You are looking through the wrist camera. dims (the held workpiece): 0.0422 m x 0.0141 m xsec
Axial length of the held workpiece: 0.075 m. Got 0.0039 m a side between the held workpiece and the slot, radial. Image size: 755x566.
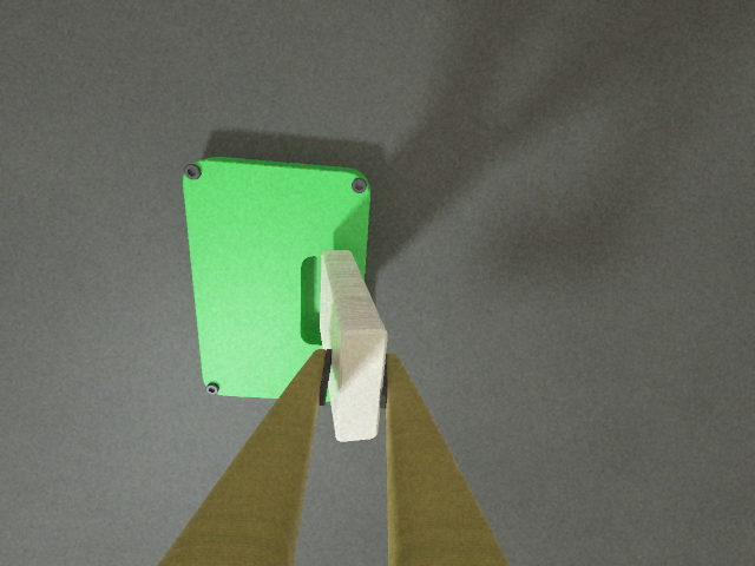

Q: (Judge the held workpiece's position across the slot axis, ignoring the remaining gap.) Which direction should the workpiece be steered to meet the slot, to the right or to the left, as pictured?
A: It should be steered to the left.
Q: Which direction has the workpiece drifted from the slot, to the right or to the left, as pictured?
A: It has drifted to the right.
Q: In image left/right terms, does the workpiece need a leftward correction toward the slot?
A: Yes
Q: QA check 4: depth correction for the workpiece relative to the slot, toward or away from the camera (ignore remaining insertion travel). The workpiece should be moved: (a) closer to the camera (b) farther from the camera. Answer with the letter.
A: b
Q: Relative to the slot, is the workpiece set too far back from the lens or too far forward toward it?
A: Too far forward toward the lens, 11.8 mm.
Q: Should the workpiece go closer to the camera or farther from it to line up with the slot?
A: Farther
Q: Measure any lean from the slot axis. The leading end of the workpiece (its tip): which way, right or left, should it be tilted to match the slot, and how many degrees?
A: Right, 11°
